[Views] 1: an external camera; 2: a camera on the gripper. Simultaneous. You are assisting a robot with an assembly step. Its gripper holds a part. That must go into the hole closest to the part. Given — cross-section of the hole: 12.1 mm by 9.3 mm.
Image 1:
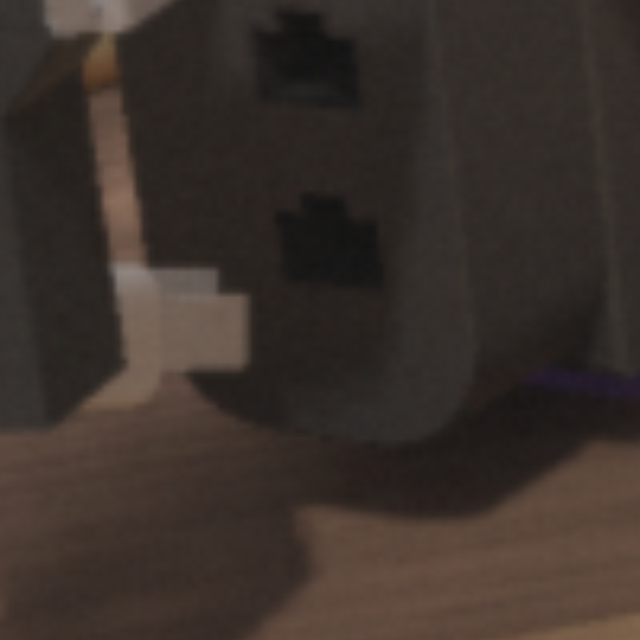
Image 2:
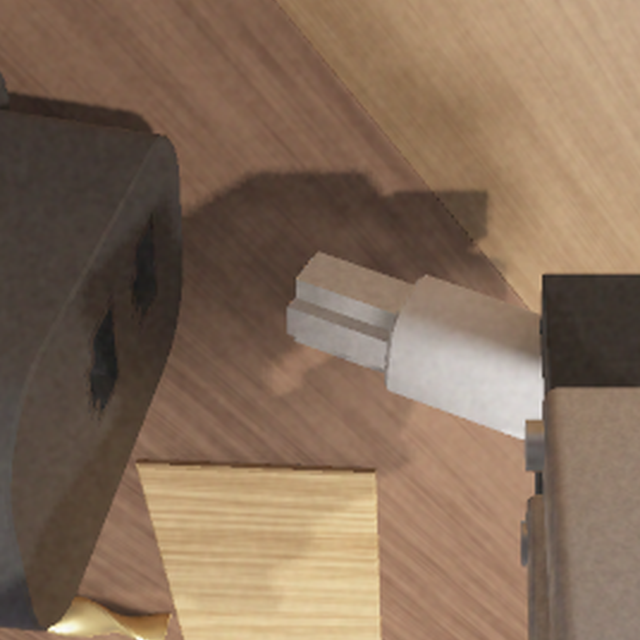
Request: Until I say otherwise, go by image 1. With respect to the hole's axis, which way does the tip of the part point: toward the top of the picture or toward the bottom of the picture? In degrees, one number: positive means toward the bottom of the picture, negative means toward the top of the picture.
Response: +16
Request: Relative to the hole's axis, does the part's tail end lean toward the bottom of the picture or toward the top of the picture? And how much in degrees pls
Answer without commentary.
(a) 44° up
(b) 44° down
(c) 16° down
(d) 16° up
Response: d
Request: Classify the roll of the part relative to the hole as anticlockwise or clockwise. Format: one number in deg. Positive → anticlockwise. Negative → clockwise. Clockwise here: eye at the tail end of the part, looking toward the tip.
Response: +4
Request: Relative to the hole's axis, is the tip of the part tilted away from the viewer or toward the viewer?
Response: away
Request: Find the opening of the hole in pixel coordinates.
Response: (330, 251)
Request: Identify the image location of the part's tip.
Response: (197, 328)
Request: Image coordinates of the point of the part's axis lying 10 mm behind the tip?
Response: (132, 331)
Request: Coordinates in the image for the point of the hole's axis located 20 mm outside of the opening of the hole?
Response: (208, 323)
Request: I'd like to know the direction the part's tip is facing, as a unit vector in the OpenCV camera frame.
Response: [0.58, -0.16, 0.80]
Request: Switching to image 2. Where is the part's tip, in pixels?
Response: (304, 296)
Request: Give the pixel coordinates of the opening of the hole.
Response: (145, 273)
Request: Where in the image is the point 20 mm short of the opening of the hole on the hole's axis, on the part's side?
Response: (292, 294)
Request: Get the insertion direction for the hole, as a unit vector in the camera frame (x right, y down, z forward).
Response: [-0.98, -0.13, -0.12]
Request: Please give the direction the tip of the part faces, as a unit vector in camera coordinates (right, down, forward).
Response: [-0.93, -0.33, 0.13]
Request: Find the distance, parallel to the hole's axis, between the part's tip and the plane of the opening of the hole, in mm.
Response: 21.7 mm
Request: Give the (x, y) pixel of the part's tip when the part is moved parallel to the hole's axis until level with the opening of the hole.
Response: (145, 274)
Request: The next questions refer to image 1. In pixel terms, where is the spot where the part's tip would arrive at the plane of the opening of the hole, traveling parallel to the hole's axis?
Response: (330, 249)
